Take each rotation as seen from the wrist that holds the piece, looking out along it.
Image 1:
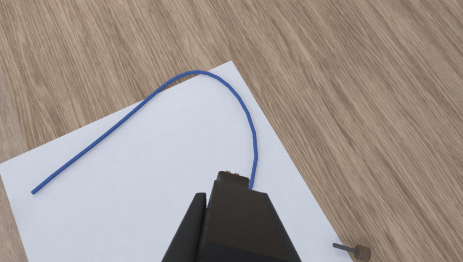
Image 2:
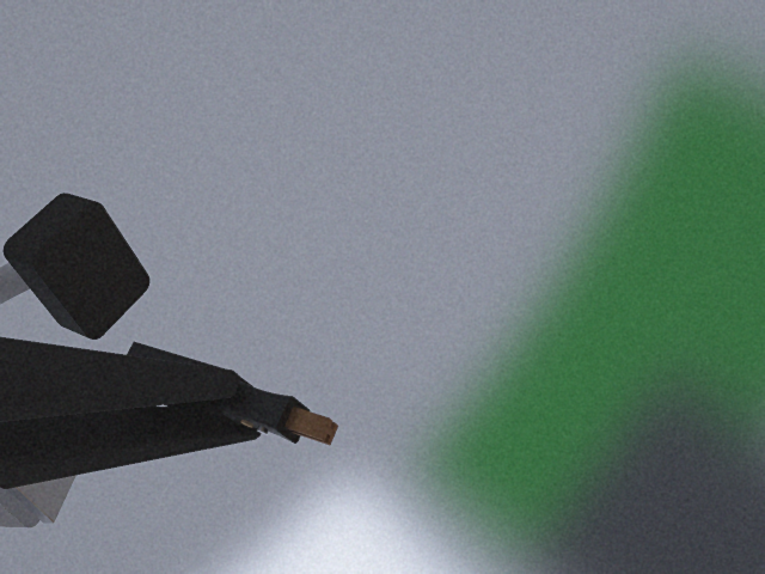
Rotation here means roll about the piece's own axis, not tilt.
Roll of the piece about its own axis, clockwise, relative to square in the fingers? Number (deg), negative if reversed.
+15
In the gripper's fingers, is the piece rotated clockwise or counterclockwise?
Clockwise
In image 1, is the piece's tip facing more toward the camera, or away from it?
Away
